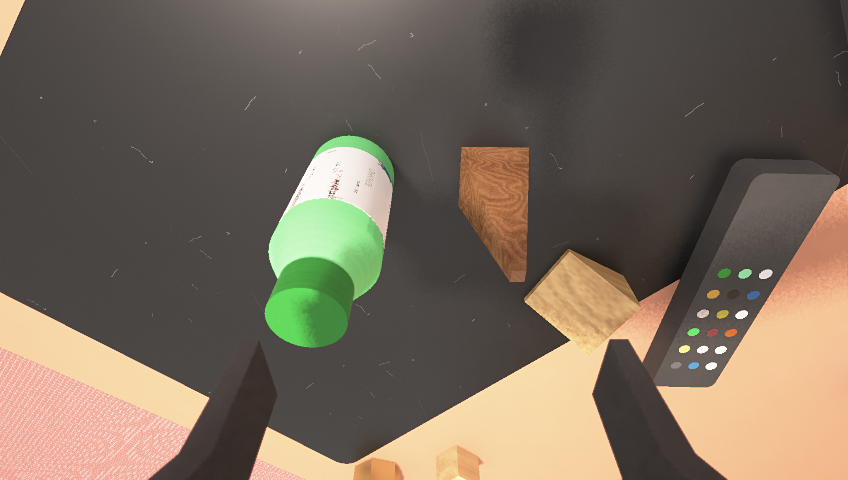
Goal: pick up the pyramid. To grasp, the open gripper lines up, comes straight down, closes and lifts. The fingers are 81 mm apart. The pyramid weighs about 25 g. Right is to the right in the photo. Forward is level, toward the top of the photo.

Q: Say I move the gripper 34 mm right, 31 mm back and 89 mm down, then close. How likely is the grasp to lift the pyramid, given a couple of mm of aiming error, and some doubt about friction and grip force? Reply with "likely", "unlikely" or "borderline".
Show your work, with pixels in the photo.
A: Open fingertips: (417, 256) and (598, 255)
Their height above the table: 58 mm
Way in: clear.
The fingers overlap it by 27 mm from their tips.
Width at the pads: 14 mm
Once gripped, the pads press on it about 10° from head-on.
Weight: about 25 g
Center of mass: (498, 200), 4 mm horizontally from the middle of where it's gripped
The pads can hold that.
Answer: likely

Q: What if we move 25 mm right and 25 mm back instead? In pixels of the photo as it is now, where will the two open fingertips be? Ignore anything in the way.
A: (375, 429) and (669, 429)

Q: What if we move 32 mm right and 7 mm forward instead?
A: (398, 351) and (745, 350)

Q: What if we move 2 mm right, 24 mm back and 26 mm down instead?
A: (313, 352) and (563, 351)
